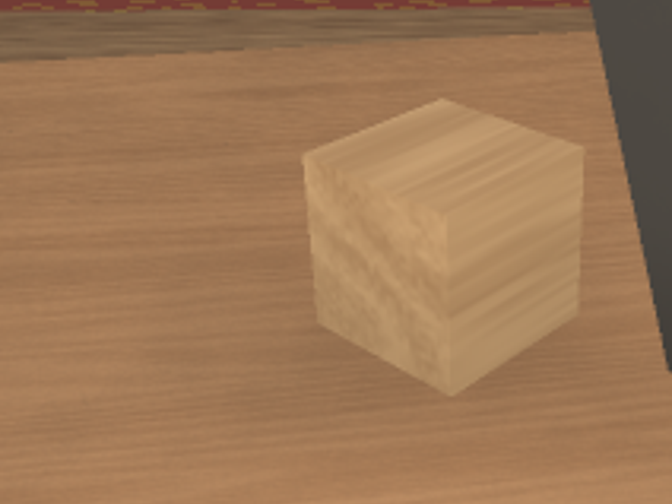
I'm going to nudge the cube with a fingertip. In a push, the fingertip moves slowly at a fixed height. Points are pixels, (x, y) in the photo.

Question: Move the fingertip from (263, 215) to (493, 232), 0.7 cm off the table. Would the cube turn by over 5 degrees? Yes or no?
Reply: Yes
